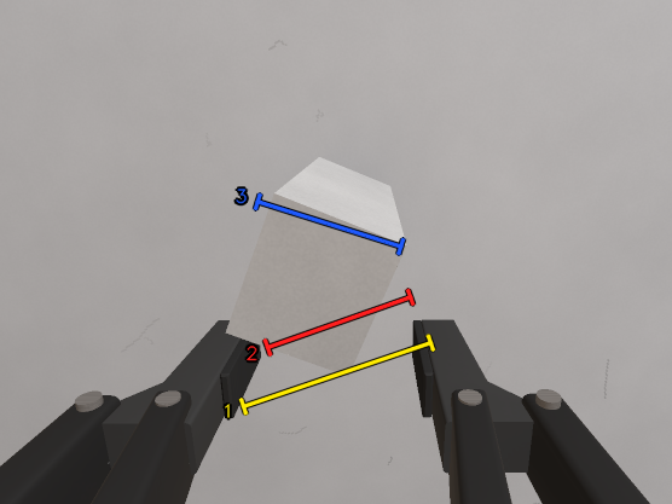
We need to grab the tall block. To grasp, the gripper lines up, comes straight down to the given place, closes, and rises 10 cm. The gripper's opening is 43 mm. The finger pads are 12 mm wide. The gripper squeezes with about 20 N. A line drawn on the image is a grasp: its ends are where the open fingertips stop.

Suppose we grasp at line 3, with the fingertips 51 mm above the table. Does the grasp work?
Yes
